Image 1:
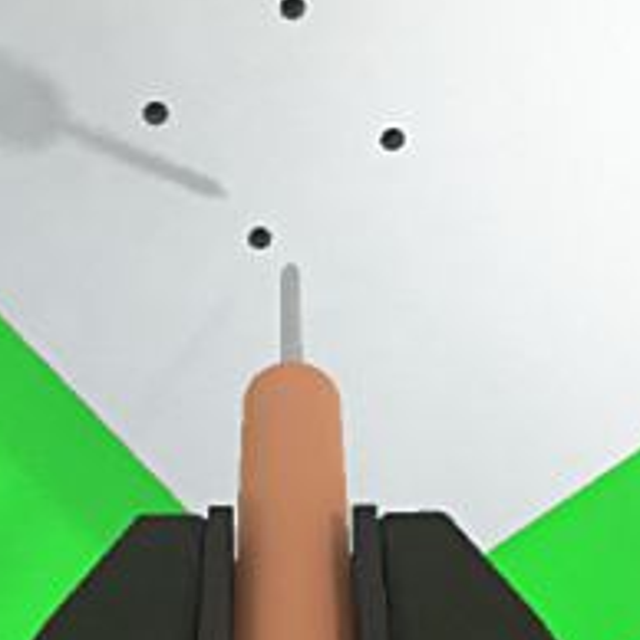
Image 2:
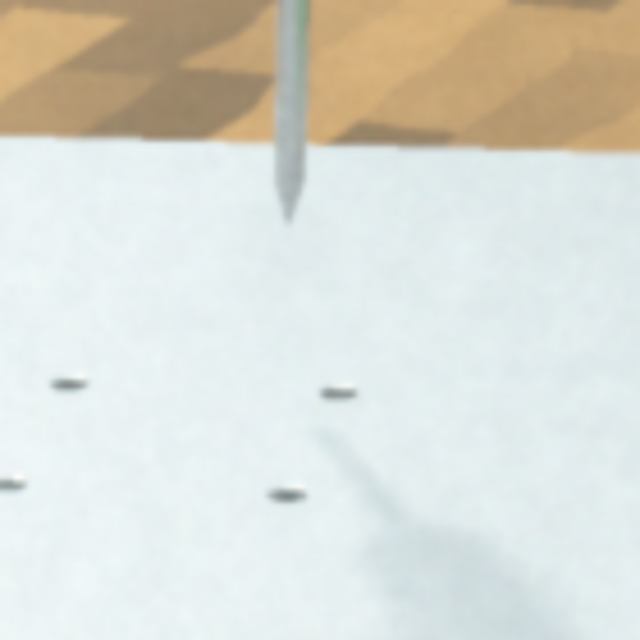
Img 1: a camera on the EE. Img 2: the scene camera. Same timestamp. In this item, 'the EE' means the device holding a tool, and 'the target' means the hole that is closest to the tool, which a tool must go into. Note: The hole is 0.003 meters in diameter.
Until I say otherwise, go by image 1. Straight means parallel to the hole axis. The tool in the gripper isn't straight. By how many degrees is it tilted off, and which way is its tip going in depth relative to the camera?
3°, tip away from the camera
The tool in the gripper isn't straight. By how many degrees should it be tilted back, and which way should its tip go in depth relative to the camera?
3°, tip toward the camera
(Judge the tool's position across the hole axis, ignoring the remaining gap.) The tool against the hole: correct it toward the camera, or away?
away
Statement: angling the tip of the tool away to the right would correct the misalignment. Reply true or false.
false
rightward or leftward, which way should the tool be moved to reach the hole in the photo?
leftward
